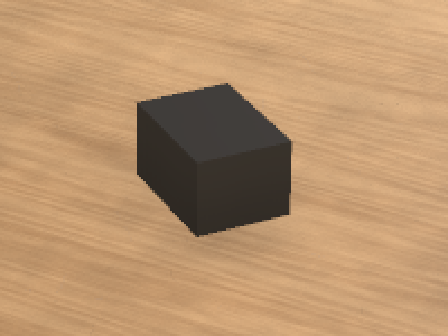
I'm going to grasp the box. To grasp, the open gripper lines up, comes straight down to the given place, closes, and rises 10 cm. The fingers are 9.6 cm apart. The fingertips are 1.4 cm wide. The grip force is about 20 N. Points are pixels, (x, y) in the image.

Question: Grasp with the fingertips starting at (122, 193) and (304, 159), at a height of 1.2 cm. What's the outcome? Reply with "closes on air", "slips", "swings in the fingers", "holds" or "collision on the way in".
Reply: holds
